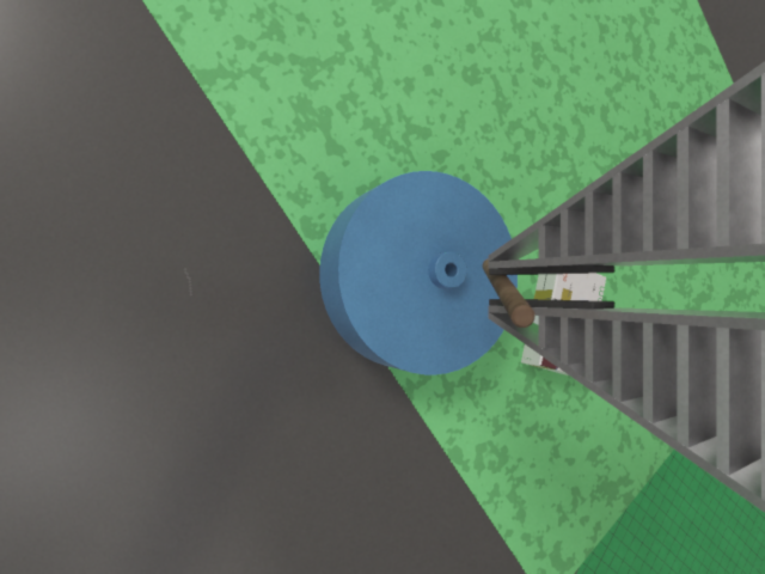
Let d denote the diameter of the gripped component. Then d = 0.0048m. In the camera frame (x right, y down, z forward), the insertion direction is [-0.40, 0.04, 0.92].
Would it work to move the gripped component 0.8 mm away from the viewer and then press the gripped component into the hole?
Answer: Not yet. That move goes the wrong way. Tilt the gripped component's tail end 11° toward the top of the picture and 30° away from the viewer, pivoting on its tip. Shift the gripped component 0.8 mm toward the viewer. Then guide it straight in.
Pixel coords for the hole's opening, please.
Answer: (451, 269)
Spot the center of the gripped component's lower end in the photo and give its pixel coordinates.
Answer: (489, 265)
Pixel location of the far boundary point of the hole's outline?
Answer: (457, 269)
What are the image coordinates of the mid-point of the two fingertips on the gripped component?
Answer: (499, 286)
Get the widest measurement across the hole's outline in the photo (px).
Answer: 14
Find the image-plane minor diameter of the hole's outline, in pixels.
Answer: 12
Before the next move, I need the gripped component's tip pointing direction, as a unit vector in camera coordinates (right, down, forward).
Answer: [0.08, -0.22, 0.97]
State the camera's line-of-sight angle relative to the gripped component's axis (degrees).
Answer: 13
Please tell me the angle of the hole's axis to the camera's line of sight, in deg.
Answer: 32
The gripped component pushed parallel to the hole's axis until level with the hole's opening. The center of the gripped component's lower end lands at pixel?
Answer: (453, 270)
